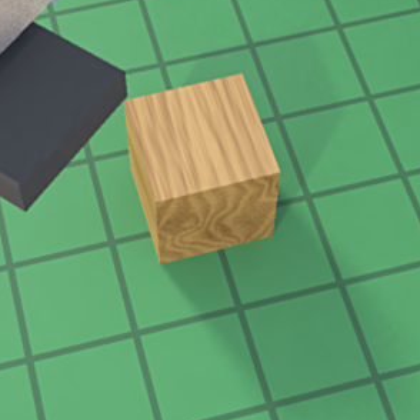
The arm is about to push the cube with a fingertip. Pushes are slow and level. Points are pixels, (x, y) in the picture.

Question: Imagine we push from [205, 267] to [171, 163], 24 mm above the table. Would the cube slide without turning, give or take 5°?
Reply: No.
